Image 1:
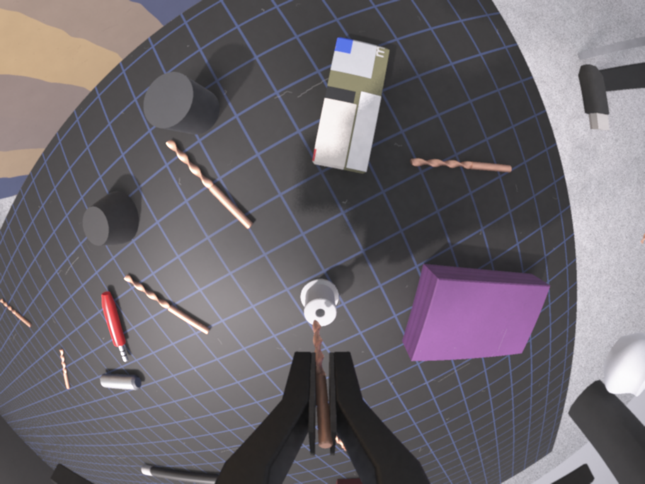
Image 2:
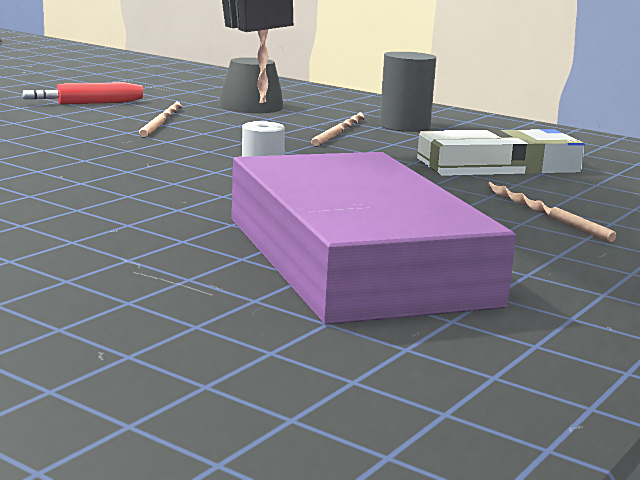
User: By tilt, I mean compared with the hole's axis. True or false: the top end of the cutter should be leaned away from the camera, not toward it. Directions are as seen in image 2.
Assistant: True
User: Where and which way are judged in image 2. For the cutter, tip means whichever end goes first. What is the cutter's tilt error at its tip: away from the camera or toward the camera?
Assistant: The tip is off by 2.7° away from the camera.
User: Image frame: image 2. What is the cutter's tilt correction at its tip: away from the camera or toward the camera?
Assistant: The tip needs 2.7° toward the camera.
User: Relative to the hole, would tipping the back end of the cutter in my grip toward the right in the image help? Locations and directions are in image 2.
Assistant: Yes
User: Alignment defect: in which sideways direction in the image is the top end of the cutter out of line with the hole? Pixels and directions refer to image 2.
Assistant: Left
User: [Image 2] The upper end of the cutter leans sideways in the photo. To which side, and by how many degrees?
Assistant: Left, 2.0°
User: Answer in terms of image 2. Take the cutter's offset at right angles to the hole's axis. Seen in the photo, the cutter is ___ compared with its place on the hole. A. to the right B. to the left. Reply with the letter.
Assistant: B
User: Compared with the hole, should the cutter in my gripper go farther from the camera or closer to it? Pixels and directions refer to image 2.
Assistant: It should go closer to the camera.
